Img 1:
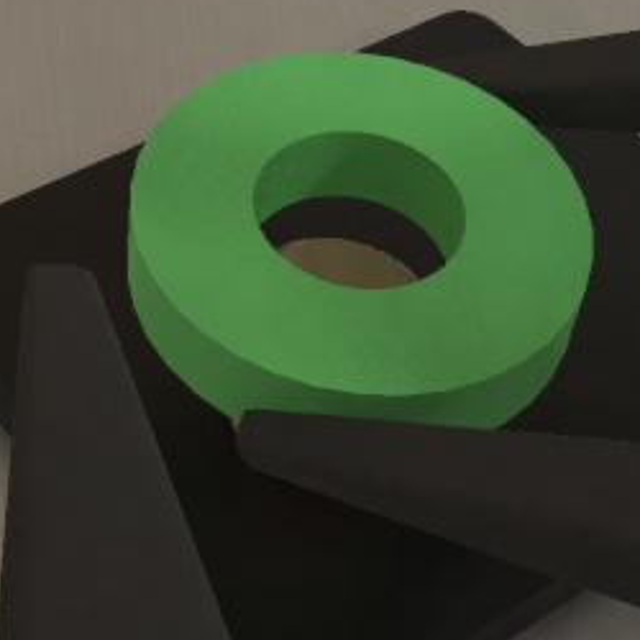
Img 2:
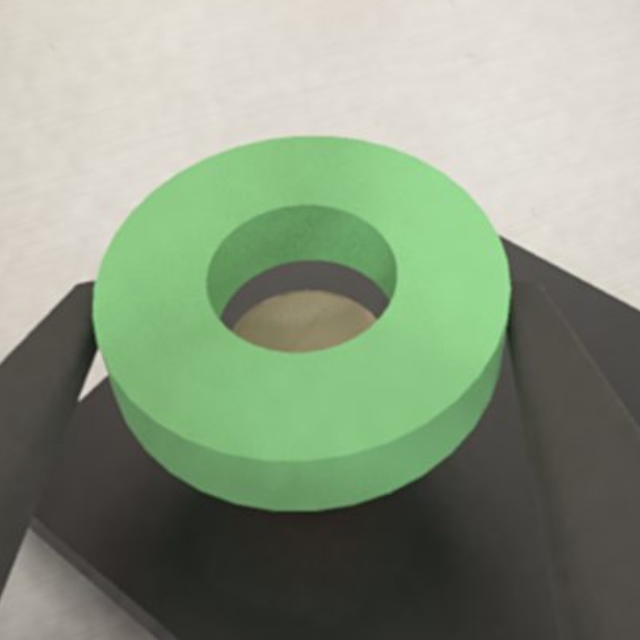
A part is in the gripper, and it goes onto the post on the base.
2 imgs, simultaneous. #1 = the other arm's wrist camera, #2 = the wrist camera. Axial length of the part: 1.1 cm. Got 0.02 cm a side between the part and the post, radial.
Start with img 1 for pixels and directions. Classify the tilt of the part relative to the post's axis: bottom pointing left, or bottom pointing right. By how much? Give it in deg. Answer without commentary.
Right, 1°

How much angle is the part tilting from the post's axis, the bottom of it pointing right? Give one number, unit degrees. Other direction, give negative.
+1

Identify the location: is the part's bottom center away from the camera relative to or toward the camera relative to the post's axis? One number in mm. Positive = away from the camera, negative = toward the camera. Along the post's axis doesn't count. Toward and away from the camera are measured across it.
0

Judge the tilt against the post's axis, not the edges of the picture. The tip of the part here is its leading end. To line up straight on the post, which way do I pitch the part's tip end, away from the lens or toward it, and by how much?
Toward the lens, 3°

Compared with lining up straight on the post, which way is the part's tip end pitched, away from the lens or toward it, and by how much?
Away from the lens, 3°

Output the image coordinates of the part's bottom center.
[347, 271]

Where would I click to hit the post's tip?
[341, 298]

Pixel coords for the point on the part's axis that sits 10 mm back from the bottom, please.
[357, 213]

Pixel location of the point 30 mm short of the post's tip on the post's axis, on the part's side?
[381, 111]

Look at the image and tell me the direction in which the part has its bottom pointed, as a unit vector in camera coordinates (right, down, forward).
[0.00, 0.74, 0.68]

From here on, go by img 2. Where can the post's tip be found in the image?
[307, 349]

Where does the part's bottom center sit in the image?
[307, 328]

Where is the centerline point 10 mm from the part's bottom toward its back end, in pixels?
[302, 279]

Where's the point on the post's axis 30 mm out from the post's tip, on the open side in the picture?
[305, 196]

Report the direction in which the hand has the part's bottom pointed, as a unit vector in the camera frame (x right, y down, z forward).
[0.02, 0.73, 0.68]

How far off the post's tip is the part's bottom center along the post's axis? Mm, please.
5 mm

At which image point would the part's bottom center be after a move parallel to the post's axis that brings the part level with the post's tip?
[307, 349]

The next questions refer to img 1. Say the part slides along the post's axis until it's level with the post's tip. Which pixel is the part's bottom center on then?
[341, 298]

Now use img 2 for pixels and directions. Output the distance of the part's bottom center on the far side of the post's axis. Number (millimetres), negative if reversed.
0

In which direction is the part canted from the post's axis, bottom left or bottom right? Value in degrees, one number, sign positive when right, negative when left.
+3
